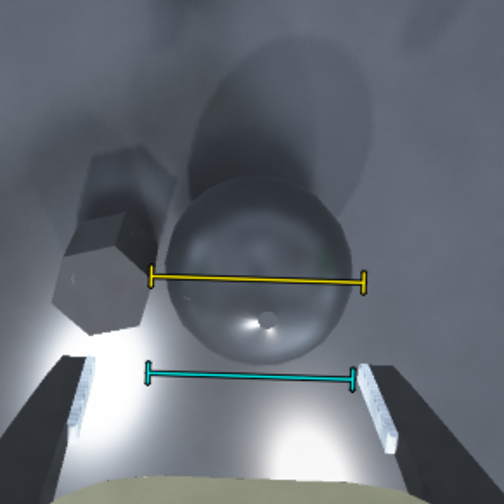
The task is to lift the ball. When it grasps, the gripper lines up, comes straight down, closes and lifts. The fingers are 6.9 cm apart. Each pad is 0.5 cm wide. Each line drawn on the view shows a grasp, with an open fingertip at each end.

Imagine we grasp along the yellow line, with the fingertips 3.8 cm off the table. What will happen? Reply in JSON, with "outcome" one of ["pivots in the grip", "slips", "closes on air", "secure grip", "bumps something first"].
{"outcome": "secure grip"}
